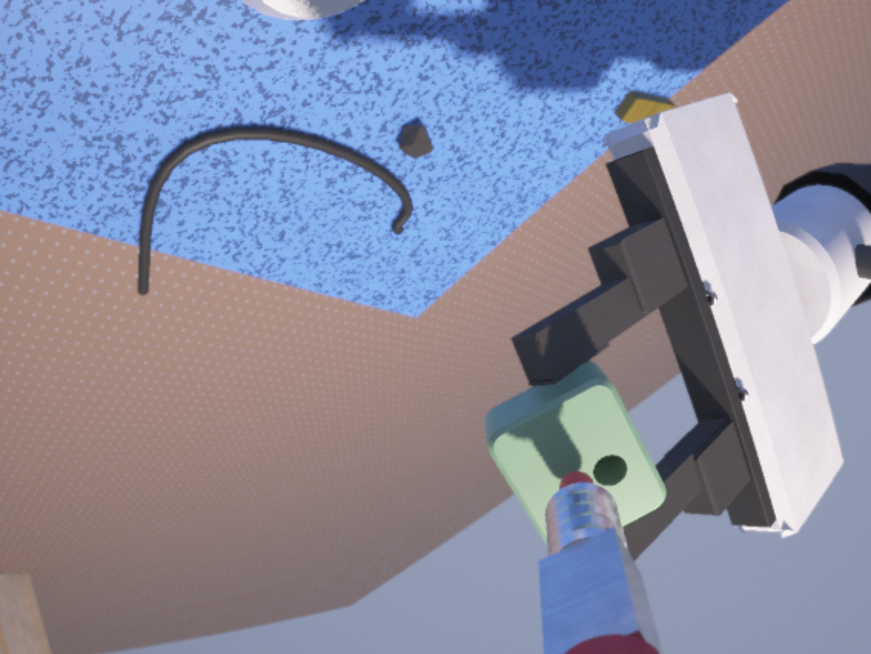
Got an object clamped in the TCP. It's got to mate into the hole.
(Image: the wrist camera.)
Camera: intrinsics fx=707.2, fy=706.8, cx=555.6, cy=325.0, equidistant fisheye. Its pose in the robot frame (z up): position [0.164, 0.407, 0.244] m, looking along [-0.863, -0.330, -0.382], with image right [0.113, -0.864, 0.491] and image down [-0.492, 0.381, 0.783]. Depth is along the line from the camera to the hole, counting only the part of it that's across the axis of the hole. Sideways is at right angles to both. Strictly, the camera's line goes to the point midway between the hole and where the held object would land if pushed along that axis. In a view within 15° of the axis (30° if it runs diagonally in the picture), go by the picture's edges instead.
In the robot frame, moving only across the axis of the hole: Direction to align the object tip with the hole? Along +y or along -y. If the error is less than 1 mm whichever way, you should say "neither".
-y
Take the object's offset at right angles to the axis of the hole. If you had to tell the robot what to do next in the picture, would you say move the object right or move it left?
I'd say move it right.
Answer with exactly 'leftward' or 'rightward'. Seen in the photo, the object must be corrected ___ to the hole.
rightward
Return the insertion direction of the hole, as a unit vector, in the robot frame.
[-0.73, -0.27, -0.63]
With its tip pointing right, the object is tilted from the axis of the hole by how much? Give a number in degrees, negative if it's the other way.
6
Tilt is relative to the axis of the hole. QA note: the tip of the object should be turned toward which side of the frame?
Left
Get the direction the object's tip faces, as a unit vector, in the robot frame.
[-0.70, -0.37, -0.60]
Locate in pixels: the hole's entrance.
(610, 470)
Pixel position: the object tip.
(576, 485)
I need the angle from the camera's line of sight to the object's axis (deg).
29
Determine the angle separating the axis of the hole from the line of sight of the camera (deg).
29
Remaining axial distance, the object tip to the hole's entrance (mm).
3.6 mm
